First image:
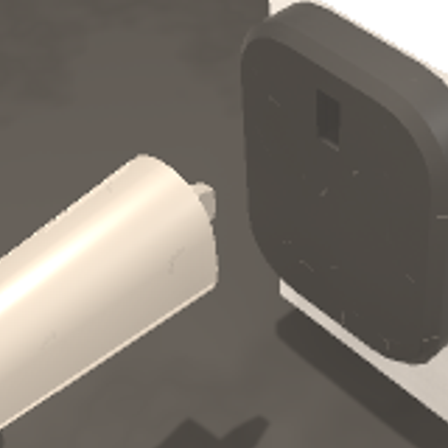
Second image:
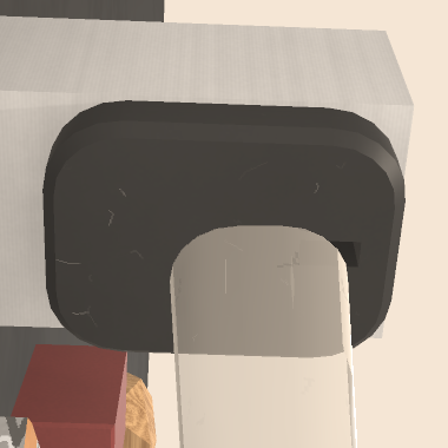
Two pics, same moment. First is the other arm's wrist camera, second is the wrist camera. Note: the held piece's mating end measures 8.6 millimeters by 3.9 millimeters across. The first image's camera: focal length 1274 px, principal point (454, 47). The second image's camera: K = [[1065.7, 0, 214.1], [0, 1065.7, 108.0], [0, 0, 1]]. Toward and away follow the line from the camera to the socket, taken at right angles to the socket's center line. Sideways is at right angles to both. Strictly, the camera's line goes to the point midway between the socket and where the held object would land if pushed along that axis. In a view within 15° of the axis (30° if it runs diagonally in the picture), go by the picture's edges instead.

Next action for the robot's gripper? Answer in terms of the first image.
Tilt the held piece's back end 2 deg toward the top of the picture and 2 deg further from the camera, pivoting on its tip. Roll it 2 deg clockwise, as seen from its back end. Shift the held piece 16 mm nearer to the camera. Then push it straight in.
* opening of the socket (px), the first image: (328, 120)
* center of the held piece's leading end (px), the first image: (210, 197)
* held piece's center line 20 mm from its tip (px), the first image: (99, 276)
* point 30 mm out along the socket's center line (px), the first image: (157, 230)
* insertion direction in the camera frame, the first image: [0.65, -0.43, 0.63]
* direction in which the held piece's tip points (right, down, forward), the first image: [0.61, -0.45, 0.65]
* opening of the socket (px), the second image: (329, 253)
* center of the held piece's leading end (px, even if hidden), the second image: (256, 247)
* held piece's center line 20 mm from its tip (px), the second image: (262, 350)
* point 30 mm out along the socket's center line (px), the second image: (352, 389)
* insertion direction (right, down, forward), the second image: [0.00, -0.44, 0.90]
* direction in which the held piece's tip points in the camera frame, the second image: [0.00, -0.49, 0.87]
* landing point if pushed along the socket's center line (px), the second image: (253, 194)
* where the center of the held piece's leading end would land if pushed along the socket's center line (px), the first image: (281, 151)
